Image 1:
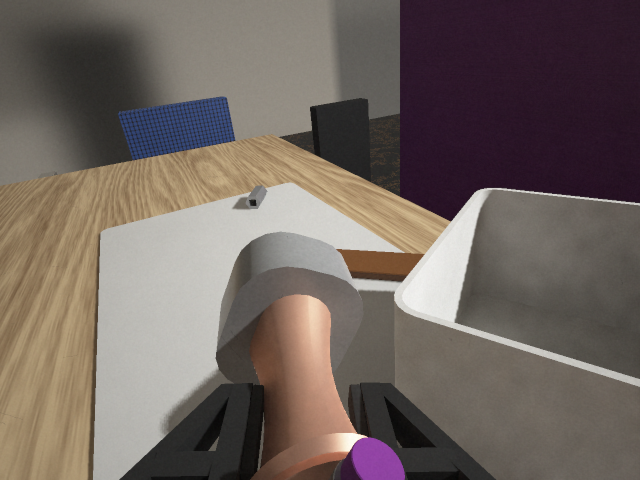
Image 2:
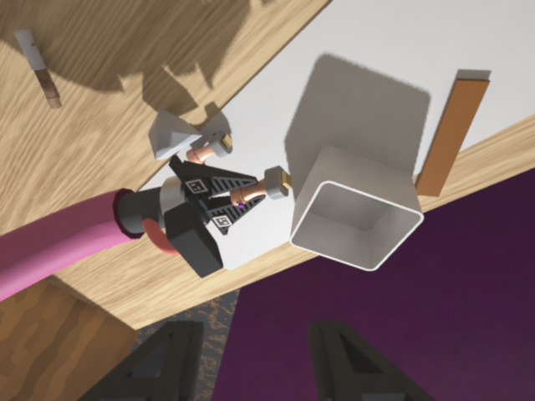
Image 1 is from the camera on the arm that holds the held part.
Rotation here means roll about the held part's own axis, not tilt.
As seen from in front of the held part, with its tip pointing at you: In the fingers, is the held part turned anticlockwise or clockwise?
anticlockwise
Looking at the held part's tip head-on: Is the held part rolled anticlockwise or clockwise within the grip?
anticlockwise
